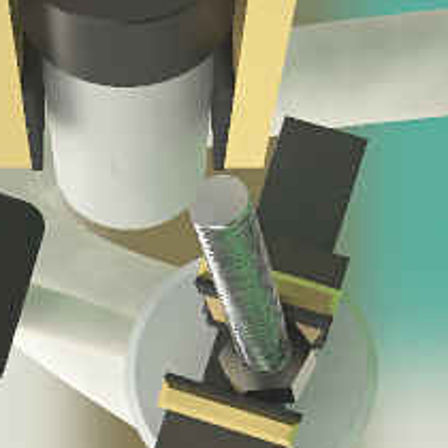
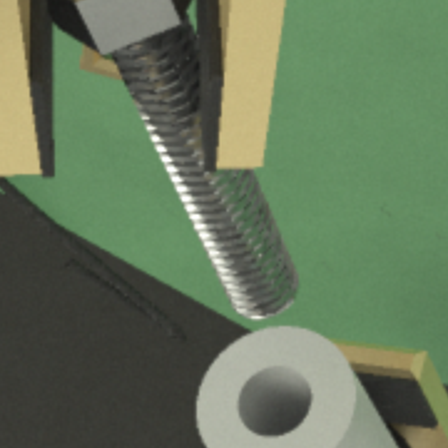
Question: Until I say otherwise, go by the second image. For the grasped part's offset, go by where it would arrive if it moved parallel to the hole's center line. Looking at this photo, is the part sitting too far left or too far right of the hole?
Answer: It's sitting too far right.
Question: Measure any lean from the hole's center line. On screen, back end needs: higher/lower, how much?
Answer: Lower, 14°
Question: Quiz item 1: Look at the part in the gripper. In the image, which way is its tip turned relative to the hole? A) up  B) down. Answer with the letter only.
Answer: B
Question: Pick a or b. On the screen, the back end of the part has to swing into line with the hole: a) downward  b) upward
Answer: a
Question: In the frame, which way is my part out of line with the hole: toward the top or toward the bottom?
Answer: top
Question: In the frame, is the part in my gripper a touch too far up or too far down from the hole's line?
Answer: up
